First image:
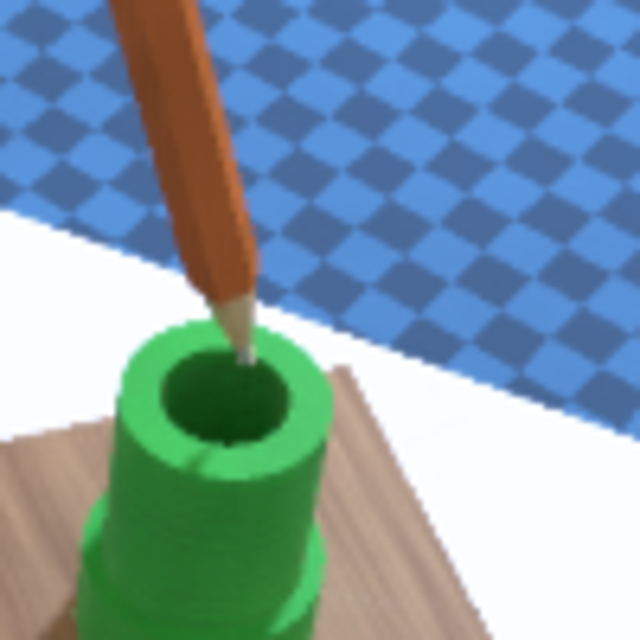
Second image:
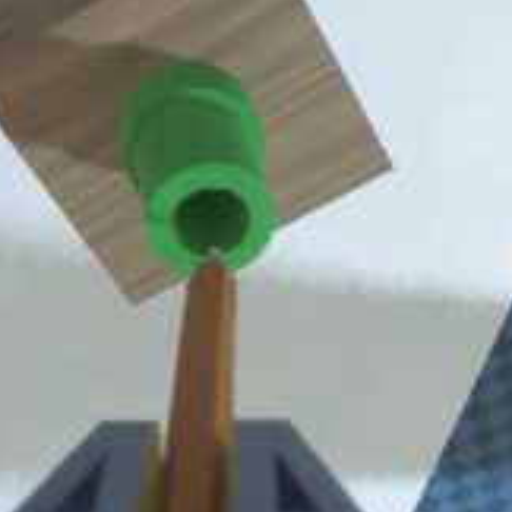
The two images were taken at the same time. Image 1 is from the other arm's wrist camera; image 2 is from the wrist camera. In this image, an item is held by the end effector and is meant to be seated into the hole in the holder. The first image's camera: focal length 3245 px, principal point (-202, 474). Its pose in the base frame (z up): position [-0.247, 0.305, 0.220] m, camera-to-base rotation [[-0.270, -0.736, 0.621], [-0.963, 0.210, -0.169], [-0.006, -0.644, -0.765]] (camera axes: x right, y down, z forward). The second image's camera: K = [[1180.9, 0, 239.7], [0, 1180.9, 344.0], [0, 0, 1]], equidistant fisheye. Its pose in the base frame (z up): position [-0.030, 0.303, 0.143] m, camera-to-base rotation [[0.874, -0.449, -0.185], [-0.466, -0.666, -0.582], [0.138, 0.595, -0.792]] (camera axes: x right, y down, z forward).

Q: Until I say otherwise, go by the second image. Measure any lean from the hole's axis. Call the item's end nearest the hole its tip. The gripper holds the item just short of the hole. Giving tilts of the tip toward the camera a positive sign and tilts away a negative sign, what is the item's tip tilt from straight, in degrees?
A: -15°
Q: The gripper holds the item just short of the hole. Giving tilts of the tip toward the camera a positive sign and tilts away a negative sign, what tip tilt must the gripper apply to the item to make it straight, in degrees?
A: +15°
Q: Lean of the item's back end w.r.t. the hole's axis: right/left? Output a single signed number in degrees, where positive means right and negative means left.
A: -6
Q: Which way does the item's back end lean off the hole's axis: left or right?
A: left
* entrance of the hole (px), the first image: (225, 396)
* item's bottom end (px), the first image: (247, 362)
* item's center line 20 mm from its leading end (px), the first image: (213, 234)
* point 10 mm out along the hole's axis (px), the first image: (235, 326)
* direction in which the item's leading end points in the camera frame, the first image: [0.26, 0.55, 0.79]
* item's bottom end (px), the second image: (214, 249)
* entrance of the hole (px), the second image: (211, 222)
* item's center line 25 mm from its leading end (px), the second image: (209, 310)
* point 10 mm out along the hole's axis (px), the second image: (219, 256)
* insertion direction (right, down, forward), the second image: [-0.14, -0.60, 0.79]
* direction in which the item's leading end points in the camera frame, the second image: [0.01, -0.40, 0.92]
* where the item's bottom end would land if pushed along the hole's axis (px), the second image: (210, 231)
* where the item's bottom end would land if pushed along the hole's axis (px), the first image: (242, 400)
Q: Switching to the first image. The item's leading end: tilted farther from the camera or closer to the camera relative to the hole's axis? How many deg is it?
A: 8° farther
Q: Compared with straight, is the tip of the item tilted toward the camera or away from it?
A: The tip is tilted 8° away from the camera.
